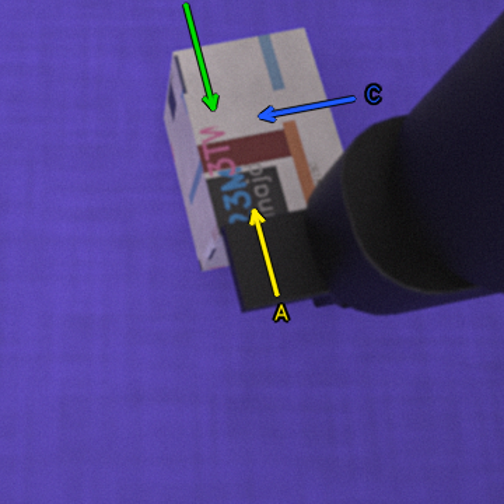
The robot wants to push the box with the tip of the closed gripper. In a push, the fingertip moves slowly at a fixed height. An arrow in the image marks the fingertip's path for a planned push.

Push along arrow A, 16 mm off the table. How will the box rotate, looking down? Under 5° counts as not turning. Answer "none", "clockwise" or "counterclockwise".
none
